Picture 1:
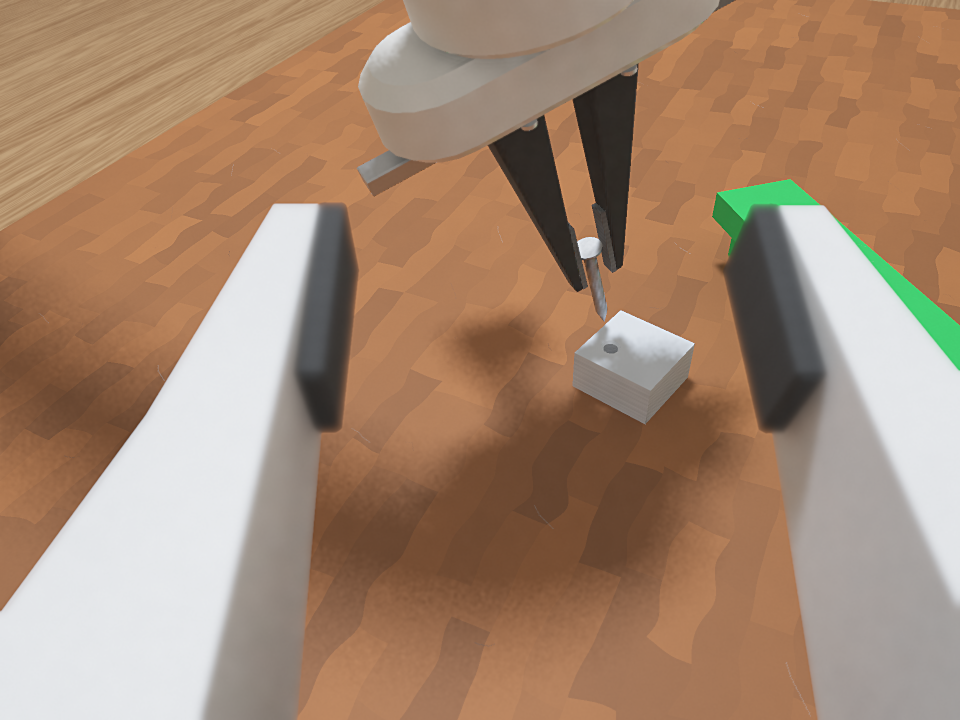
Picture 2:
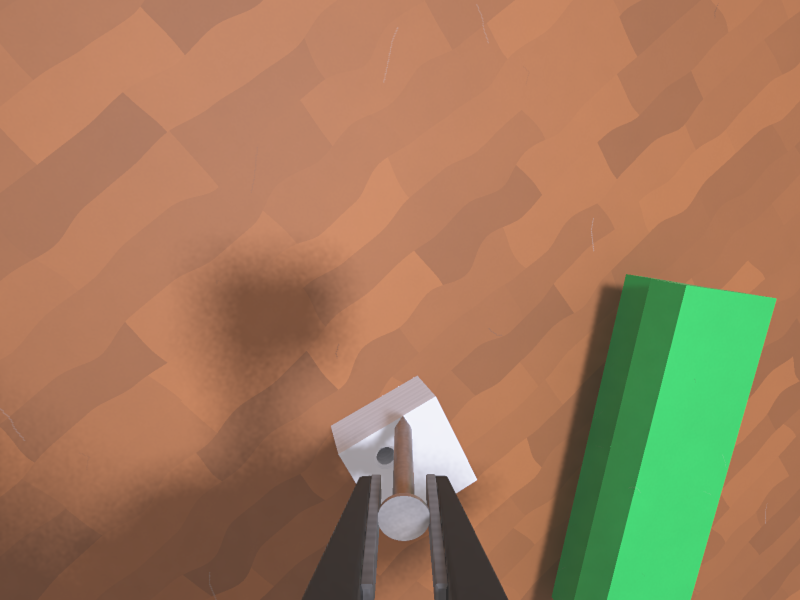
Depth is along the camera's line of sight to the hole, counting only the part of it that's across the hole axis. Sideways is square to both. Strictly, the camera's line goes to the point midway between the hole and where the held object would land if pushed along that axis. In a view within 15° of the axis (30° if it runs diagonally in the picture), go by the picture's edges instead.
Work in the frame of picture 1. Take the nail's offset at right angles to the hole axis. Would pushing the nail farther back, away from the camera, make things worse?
Yes
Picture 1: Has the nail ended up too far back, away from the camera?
Yes
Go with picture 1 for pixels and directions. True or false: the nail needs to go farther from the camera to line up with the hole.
False
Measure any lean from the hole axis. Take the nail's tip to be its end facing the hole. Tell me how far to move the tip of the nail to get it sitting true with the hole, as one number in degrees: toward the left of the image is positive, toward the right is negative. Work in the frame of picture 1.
11°
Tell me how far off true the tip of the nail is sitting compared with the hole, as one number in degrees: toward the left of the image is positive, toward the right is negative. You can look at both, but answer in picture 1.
-11°
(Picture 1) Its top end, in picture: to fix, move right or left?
right
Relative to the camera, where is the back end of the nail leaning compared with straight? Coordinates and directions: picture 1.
Toward the camera
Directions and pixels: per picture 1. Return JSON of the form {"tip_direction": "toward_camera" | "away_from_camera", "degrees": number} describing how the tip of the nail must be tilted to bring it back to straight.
{"tip_direction": "toward_camera", "degrees": 11}
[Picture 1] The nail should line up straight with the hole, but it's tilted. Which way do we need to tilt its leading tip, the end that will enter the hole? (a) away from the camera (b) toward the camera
b
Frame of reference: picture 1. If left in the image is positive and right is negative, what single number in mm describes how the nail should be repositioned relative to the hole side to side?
-4 mm
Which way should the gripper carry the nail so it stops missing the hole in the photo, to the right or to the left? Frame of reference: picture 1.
It should carry it to the right.
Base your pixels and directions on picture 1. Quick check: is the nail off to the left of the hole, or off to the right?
It's off to the left.
